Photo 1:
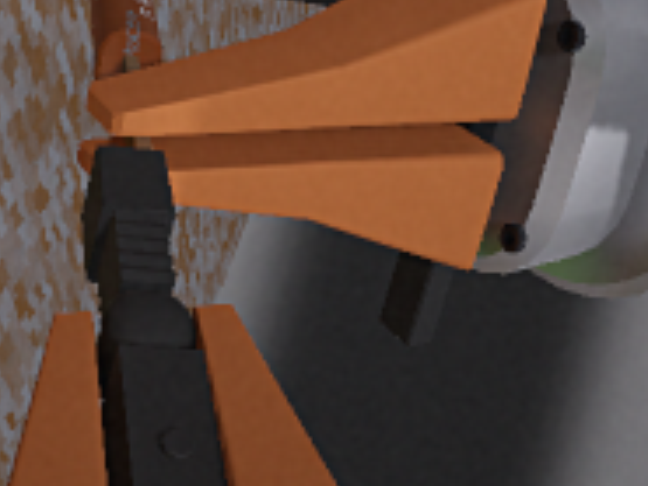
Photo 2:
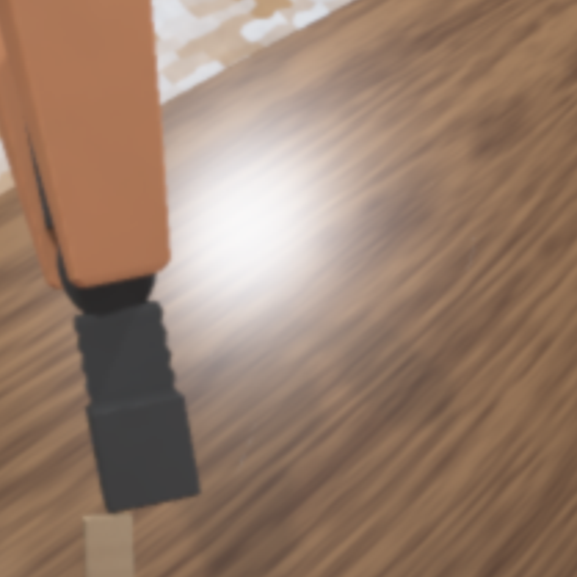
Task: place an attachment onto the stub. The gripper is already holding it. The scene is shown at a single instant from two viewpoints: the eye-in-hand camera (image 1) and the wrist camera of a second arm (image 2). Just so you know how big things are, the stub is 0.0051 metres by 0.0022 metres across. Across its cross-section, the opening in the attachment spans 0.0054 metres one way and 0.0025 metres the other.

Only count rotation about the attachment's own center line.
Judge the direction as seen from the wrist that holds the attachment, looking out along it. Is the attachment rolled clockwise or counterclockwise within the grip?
Clockwise
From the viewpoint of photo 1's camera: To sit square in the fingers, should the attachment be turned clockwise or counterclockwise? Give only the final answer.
Counterclockwise
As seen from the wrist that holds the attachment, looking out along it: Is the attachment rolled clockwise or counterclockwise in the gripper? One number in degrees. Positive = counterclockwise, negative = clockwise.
-10
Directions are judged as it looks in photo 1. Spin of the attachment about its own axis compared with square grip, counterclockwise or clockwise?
Clockwise
